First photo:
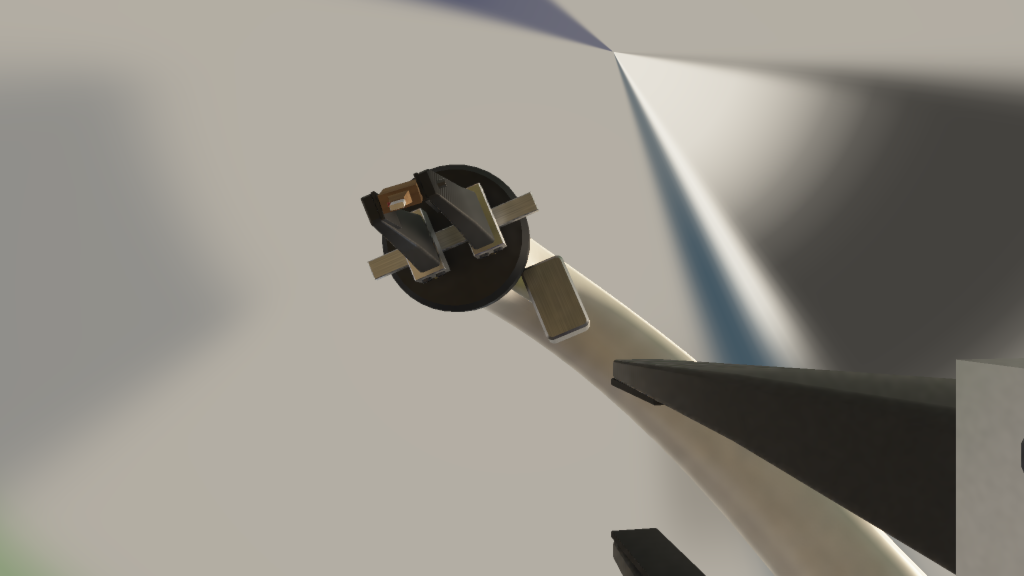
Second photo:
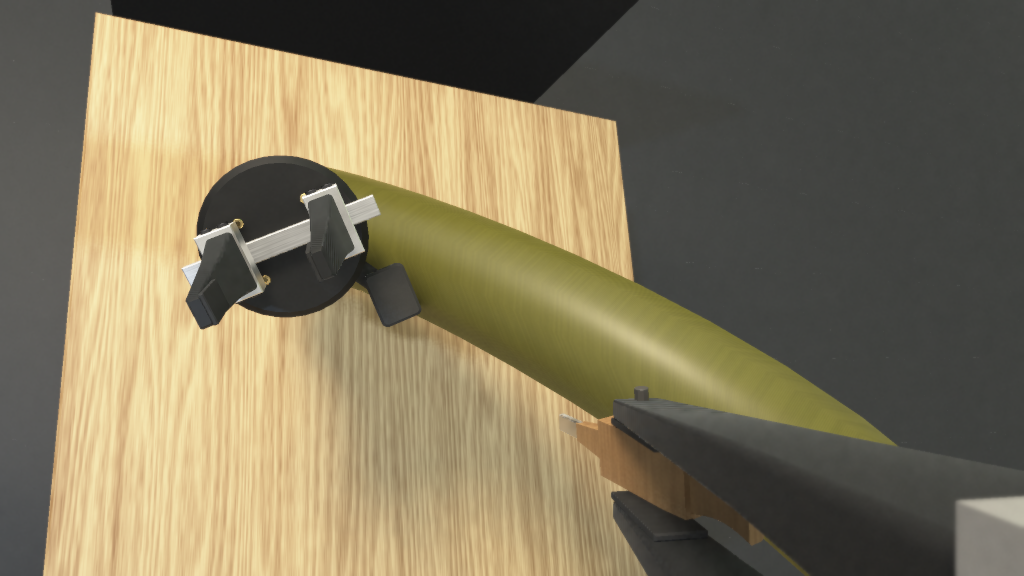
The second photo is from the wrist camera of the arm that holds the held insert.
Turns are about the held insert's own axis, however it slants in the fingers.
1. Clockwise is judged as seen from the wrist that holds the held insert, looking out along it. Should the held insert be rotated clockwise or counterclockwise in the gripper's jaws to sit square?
Clockwise
